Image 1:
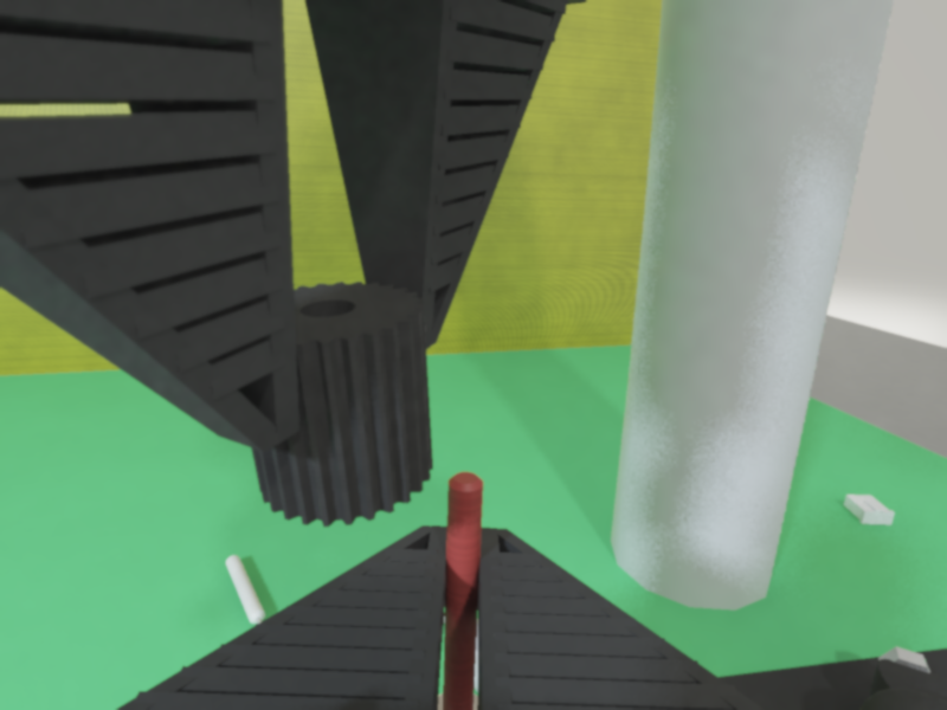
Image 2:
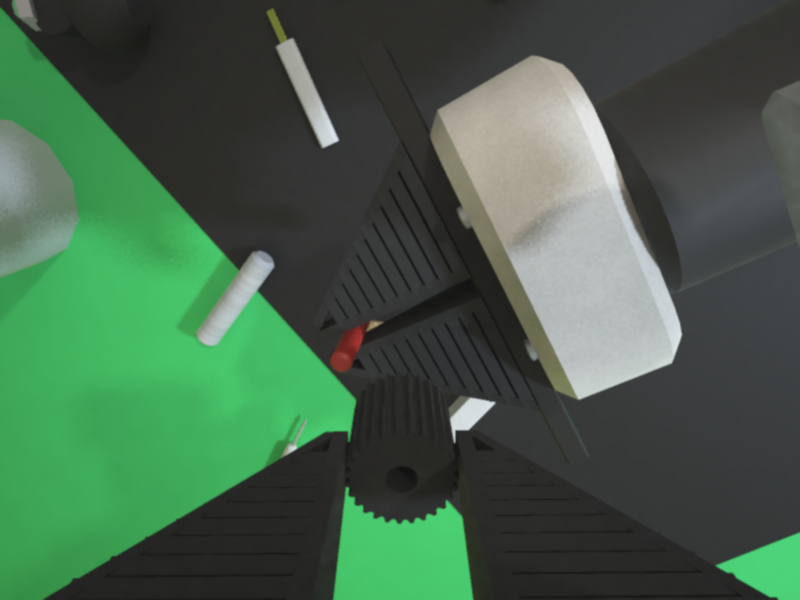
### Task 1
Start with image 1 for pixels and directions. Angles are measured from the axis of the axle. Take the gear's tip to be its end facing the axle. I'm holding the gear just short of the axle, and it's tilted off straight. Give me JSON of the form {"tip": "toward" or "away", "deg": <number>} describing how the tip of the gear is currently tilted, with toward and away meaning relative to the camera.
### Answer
{"tip": "away", "deg": 5.8}
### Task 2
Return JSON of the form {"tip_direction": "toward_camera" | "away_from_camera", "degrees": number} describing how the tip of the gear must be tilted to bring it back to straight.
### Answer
{"tip_direction": "toward_camera", "degrees": 5.8}
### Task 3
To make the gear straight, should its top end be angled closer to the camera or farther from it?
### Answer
It should be angled farther from the camera.
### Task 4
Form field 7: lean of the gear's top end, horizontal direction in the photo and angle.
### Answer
Left, 3.8°
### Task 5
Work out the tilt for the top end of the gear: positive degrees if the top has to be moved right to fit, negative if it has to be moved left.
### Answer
+3.8°
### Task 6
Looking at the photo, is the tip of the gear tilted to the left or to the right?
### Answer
To the right.
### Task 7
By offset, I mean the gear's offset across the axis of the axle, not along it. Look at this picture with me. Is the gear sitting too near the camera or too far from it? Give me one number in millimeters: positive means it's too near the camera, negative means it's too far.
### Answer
+7.5 mm
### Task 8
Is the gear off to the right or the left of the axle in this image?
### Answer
The left
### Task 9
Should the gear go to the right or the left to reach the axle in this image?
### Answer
The right
